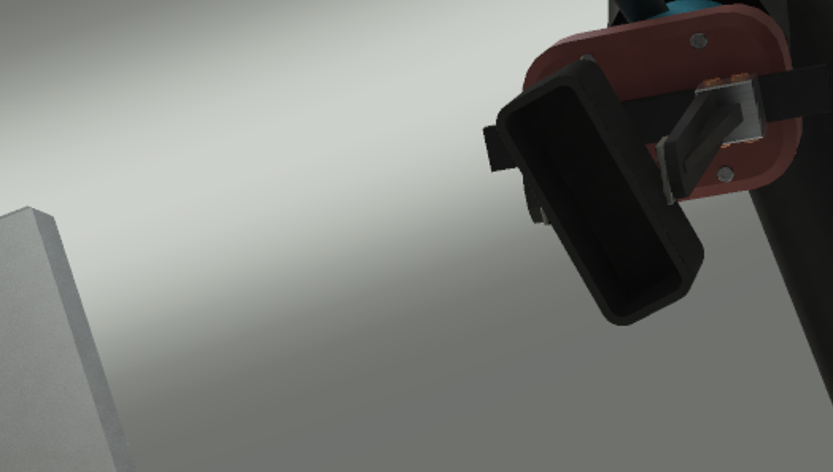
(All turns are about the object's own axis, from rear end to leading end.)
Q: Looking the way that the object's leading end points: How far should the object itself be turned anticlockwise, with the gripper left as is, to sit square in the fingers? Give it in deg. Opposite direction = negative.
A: +18.4
